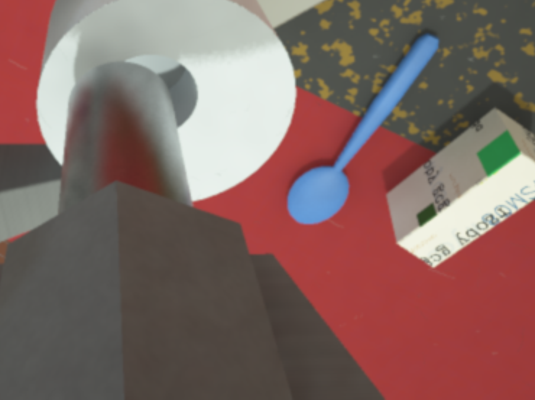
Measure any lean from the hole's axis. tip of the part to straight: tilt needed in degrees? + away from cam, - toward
-2°
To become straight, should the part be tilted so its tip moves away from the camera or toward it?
It should be tilted so its tip moves toward the camera.
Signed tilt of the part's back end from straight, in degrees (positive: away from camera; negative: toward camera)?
-2°
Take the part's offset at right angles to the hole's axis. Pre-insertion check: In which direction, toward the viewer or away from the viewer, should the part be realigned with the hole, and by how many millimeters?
Away from the viewer, 3.1 mm
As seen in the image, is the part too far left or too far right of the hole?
Too far left
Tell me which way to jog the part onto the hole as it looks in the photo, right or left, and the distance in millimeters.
Right, 5.1 millimeters
